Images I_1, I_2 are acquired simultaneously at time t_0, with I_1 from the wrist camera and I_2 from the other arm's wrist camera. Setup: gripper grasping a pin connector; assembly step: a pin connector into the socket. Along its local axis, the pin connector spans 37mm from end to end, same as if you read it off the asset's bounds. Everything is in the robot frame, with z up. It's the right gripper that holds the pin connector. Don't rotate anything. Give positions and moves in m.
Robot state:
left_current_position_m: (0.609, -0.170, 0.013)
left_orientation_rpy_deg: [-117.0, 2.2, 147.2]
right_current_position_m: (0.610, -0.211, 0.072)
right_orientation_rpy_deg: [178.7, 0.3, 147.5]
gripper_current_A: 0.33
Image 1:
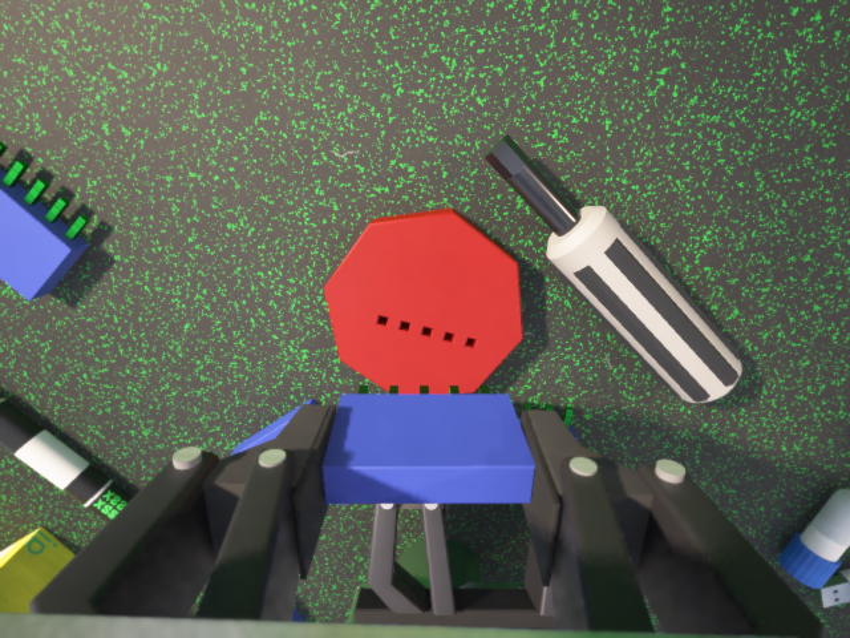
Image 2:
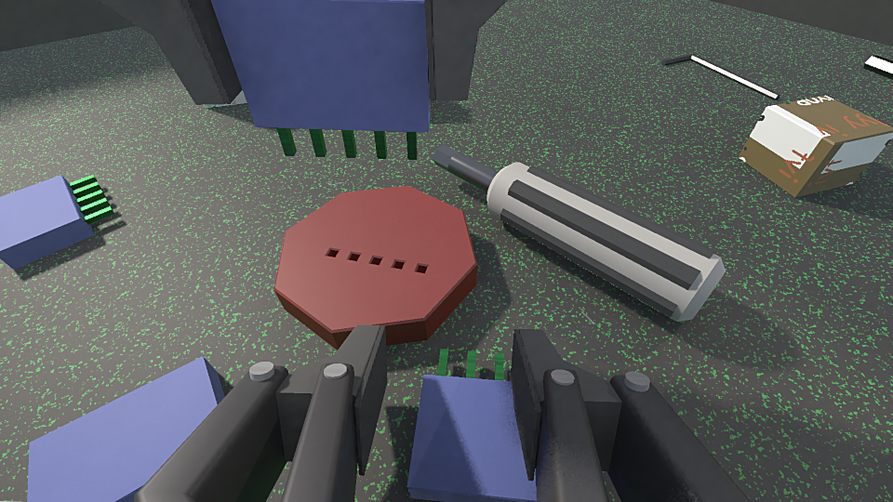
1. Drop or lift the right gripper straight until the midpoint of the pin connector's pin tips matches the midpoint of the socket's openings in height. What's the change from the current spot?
(0.000, 0.000, -0.041)
